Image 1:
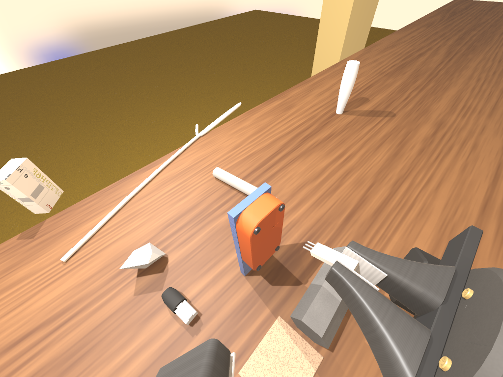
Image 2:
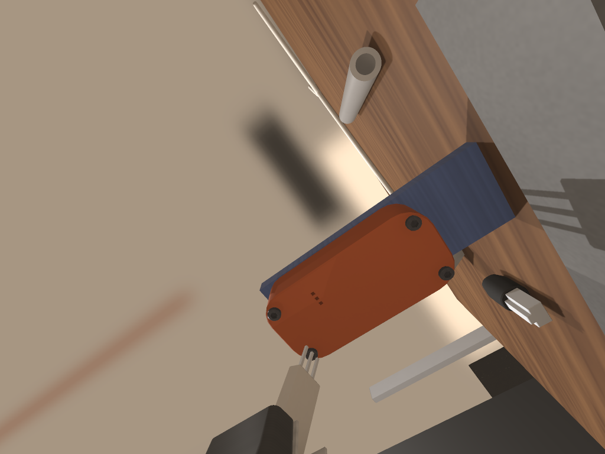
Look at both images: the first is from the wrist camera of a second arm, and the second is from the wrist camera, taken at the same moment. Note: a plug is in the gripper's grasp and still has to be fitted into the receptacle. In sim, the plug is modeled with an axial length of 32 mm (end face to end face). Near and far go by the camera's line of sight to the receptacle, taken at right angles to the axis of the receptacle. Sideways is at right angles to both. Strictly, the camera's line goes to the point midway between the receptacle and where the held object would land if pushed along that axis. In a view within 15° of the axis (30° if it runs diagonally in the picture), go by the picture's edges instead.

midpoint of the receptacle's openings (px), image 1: (275, 225)
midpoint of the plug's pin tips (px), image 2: (312, 352)
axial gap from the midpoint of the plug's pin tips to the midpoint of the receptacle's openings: 25 mm
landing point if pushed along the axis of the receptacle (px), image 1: (276, 222)
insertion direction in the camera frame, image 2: [0.00, -0.29, 0.96]
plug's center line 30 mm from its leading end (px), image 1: (350, 266)
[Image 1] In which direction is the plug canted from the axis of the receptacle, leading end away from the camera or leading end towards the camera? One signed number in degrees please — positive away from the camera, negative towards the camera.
19
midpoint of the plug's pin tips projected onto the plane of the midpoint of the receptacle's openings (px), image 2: (310, 299)
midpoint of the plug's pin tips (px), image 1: (305, 244)
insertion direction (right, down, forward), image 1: [-0.71, -0.51, 0.48]
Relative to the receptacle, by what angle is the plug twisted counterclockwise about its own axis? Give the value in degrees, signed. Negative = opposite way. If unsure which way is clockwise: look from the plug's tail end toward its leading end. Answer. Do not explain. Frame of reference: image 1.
0
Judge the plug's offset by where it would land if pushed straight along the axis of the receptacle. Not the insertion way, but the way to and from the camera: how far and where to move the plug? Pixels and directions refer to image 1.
2 mm farther from the camera
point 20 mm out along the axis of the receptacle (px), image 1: (298, 242)
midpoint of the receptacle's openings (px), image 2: (317, 298)
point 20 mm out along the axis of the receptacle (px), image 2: (319, 338)
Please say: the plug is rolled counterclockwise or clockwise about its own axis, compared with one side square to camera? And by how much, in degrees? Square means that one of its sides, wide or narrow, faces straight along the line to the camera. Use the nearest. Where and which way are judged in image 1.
Unclear from this view: somewhere between 50° clockwise and 2° counterclockwise. I'd look again from closer, or from another side.
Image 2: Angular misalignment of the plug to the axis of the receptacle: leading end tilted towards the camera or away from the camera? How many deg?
towards, 12°
